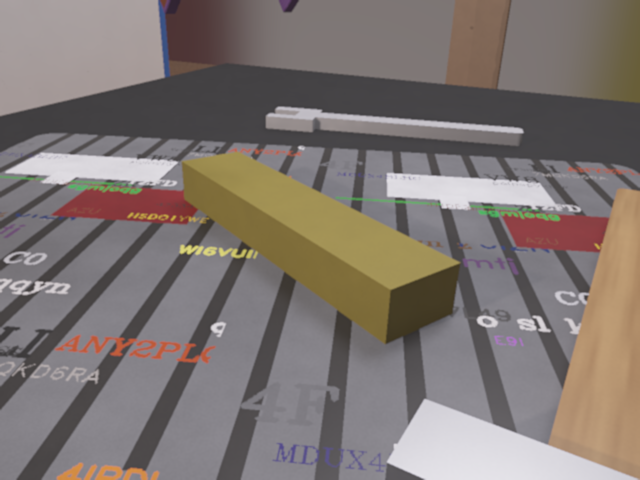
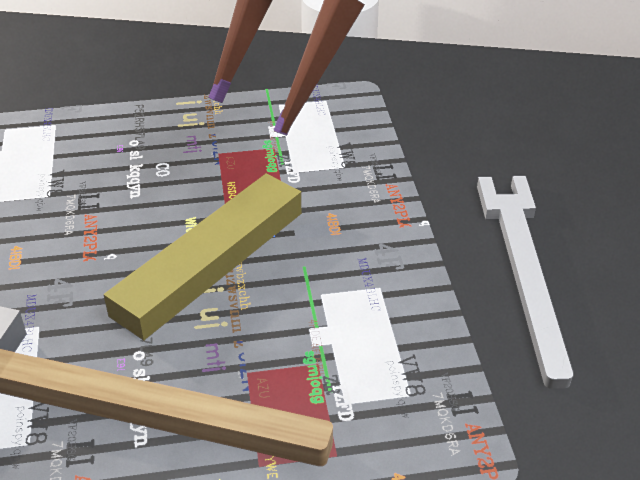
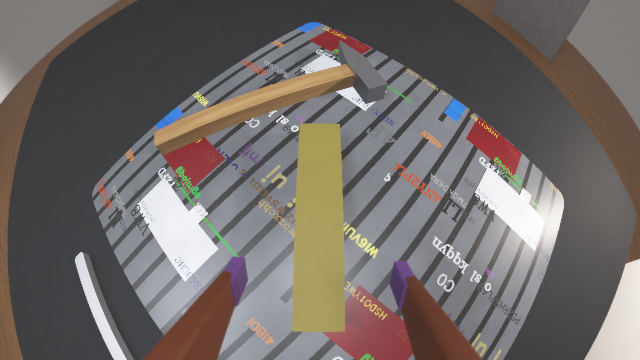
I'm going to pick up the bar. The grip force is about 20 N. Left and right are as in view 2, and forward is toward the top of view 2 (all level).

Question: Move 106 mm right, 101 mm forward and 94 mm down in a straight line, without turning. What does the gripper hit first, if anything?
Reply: Nothing
